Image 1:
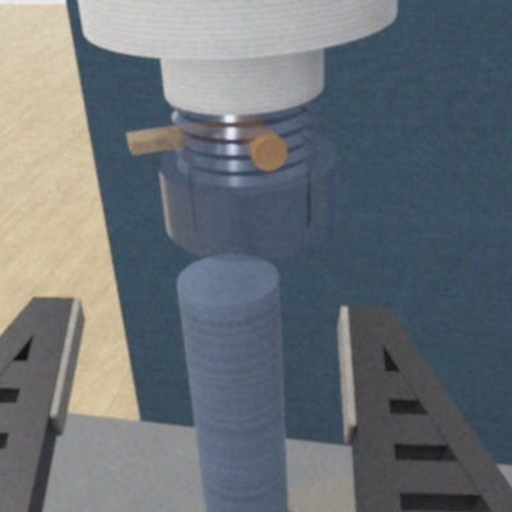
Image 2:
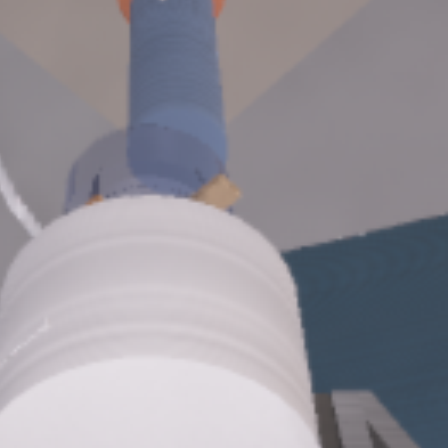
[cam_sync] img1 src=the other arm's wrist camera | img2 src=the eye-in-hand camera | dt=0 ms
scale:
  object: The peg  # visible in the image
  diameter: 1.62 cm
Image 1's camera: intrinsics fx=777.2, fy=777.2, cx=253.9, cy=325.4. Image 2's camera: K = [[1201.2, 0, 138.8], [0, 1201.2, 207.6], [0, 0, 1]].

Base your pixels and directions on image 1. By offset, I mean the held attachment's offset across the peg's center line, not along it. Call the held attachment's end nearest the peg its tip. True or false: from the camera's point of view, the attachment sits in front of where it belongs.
True
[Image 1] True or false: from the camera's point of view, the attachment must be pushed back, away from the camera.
True
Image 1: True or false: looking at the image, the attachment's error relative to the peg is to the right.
True
